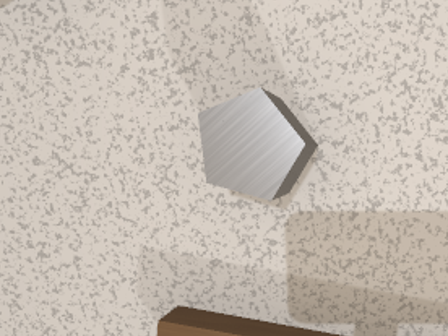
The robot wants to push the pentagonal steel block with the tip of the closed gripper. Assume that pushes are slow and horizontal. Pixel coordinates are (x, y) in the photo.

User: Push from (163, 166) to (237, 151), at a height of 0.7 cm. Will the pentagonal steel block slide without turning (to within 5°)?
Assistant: Yes.
